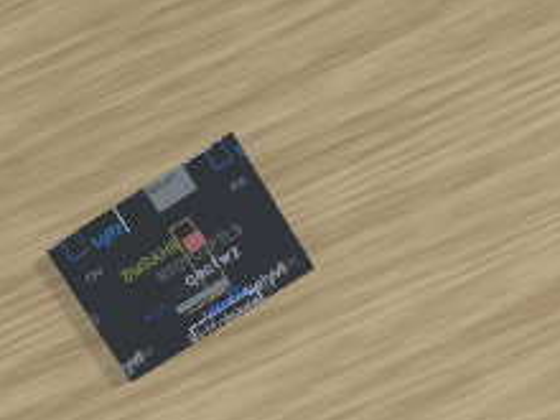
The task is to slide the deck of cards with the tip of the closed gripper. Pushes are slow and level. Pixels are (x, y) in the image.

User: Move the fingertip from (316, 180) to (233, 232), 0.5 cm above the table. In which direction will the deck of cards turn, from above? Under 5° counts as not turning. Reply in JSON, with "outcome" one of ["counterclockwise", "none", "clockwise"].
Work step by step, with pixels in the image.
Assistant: In the image, it goes mostly left.
The center of mass is at (183, 260).
The push's line passes through the center of mass.
Pushing left, through the center of mass, slides it with almost no turn.
Answer: {"outcome": "none"}
